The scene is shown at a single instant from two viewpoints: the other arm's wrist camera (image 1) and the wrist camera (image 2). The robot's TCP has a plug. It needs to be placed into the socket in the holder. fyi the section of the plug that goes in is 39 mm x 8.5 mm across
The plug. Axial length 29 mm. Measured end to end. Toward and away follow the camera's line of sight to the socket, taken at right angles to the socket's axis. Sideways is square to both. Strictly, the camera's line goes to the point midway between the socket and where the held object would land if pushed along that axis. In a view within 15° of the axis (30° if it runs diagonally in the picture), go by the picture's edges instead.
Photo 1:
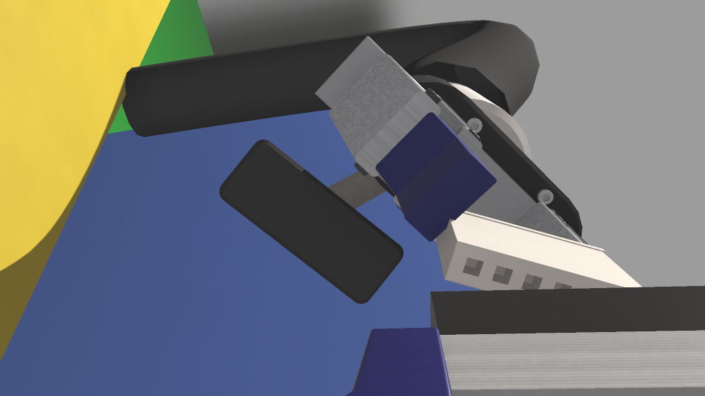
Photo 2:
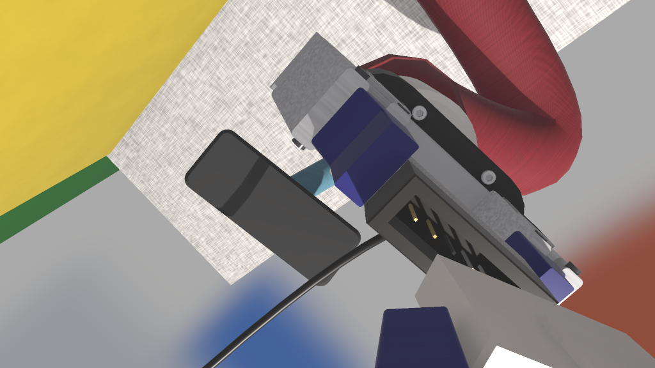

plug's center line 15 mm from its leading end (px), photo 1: [529, 262]

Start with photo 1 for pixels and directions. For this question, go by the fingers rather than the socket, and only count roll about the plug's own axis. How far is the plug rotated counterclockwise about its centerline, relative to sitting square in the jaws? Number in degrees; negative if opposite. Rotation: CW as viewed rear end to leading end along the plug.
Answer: -29
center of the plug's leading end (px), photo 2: [521, 314]
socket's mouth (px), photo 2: [464, 264]
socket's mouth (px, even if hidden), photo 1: [580, 332]

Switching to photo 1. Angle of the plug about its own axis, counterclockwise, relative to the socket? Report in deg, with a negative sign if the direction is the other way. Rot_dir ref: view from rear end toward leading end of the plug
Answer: 17

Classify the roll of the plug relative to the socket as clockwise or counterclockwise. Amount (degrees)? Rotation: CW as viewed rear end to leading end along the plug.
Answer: 17 deg counterclockwise
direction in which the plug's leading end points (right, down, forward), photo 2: [-0.05, -0.25, 0.97]
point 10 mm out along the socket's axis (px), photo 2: [475, 285]
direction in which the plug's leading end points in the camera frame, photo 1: [-0.08, 0.22, -0.97]

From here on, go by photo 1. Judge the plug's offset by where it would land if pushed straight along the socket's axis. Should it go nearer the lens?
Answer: Yes

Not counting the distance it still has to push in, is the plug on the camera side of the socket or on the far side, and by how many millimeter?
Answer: On the far side, 4.9 mm.

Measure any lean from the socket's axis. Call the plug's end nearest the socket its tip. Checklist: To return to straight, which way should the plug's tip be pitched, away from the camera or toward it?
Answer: The tip should be pitched 5° away from the camera.

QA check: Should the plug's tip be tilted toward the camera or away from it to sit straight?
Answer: The tip should be tilted 5° away from the camera.
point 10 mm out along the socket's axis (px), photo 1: [560, 301]
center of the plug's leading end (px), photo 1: [546, 287]
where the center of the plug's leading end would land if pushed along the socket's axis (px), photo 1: [592, 357]
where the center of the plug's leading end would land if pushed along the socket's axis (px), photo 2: [485, 256]
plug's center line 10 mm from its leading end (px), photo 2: [548, 345]
